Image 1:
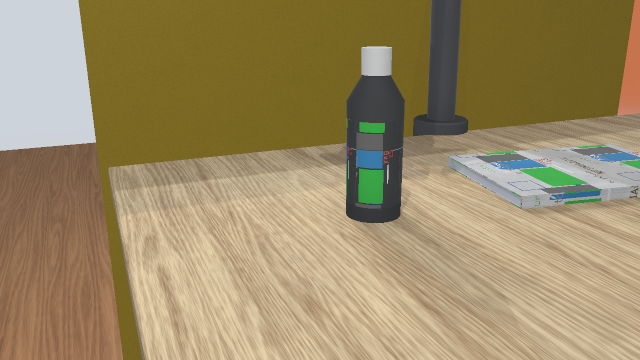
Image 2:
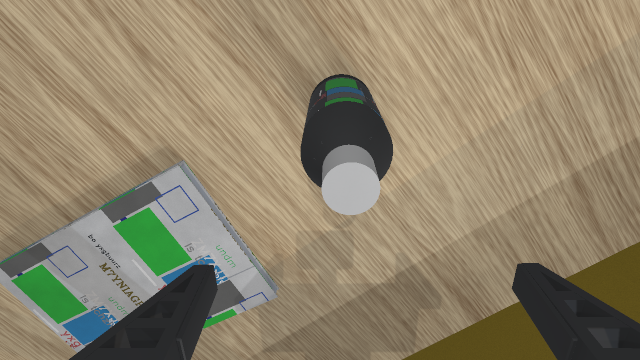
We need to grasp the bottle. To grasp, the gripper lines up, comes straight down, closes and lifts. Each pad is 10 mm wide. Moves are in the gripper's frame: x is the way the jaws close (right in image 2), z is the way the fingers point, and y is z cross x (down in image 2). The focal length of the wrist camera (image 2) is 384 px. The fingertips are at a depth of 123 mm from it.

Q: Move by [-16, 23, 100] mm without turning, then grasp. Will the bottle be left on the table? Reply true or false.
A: true
